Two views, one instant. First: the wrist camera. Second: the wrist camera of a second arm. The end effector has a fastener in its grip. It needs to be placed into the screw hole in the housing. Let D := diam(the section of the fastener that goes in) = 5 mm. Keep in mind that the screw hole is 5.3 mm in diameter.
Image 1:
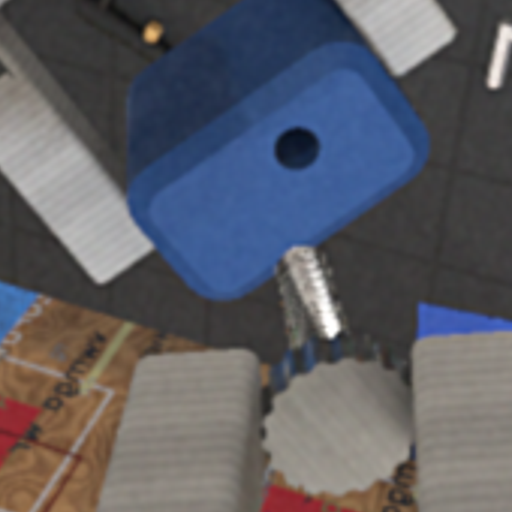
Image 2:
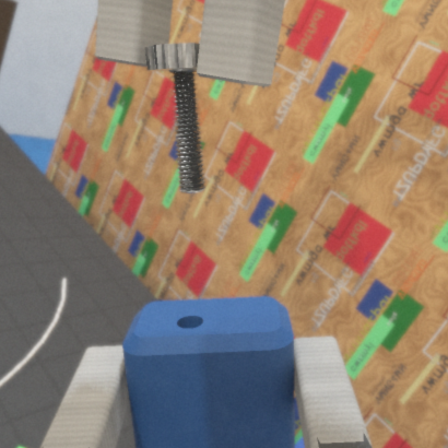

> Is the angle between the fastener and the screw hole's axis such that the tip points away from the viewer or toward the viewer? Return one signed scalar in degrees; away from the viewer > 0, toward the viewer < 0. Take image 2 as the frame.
0
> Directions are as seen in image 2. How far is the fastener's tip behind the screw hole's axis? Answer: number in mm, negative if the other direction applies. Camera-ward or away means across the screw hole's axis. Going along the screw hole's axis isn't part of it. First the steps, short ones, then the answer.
Image 2: tip at (192, 190), screw hole at (190, 321)
Image 1: tip at (301, 269), screw hole at (297, 148)
Let g be the gap along the axis, d the offset away from image 2's camera, and s the offset to the right in image 2
s ≈ 2.3 mm
In image 2 it looks 22.9 mm out along the axis: 0.88 g + 0.47 d - 0.01 s = 22.9
In image 1 it looks 10.7 mm out along the axis: 0.42 g + 0.82 d + 0.4 s = 10.7
Solving: g = 27.1 mm, d = -1.9 mm
So: -1.9
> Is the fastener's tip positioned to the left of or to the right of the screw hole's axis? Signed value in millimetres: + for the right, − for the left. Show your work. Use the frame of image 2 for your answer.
Tip at (192, 190), screw hole at (190, 321)
Gap along the axis ≈ 26.8 mm
Pushed straight in, it lands at (202, 325)
Its miss has a component of 11.9 px to the right
Scale that way ≈ 5.12 px/mm
Offset = 11.9 / 5.12 = 2.3 mm
So: +2.3
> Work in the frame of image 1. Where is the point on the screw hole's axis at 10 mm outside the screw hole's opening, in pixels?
(308, 186)
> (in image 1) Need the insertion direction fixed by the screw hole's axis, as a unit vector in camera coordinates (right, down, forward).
[-0.20, -0.32, 0.93]
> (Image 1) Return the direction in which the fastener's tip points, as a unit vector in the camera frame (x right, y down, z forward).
[-0.20, -0.32, 0.93]
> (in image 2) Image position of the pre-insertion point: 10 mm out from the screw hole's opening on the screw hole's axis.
(186, 275)
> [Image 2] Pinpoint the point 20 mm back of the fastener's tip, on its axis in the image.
(183, 73)
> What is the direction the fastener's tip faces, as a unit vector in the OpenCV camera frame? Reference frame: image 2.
[0.04, 0.96, 0.27]
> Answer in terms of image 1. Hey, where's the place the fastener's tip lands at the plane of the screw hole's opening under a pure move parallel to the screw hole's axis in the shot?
(271, 152)
